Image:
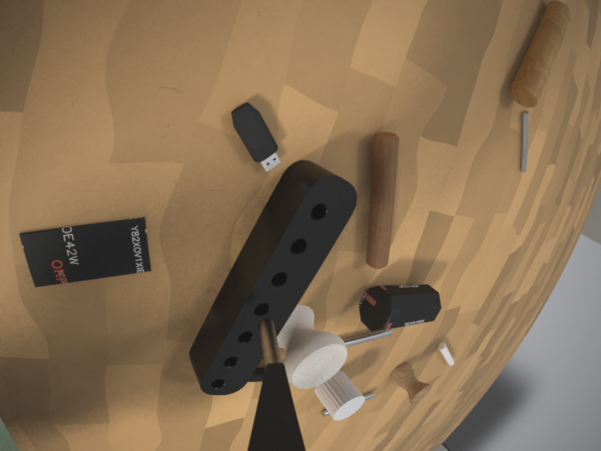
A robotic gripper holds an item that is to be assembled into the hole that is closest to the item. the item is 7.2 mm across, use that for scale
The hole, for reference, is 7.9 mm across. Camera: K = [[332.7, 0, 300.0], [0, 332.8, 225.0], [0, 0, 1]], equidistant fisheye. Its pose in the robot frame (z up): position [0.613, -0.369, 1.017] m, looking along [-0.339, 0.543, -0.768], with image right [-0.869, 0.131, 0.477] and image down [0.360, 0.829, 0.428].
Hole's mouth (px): (262, 310)
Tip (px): (266, 324)
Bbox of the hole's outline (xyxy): [254, 303, 269, 316]
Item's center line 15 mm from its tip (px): (269, 344)
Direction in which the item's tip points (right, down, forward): [-0.19, -0.32, 0.93]
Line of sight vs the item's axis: 36°
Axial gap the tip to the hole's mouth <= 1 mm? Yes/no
No
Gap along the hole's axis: 10.2 mm
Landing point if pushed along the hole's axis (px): (257, 310)
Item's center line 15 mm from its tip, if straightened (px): (280, 346)
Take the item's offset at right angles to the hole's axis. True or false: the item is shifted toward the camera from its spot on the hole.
True
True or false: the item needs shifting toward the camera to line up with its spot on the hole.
False
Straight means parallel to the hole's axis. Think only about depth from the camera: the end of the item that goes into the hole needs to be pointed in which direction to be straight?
Toward the camera
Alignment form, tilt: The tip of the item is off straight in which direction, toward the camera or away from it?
The tip is off straight by 16° away from the camera.
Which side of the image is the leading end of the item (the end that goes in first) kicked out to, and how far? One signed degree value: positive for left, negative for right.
-13°
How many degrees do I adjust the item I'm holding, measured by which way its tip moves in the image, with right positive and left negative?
-13°
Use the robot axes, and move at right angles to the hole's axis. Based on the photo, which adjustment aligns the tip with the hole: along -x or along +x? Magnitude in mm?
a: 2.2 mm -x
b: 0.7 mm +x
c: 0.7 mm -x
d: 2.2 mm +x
a
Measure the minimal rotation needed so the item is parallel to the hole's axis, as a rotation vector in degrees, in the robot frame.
[-13, -16, 0]
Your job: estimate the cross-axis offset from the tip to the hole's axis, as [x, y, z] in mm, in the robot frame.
[-2.2, 1.0, 0.0]
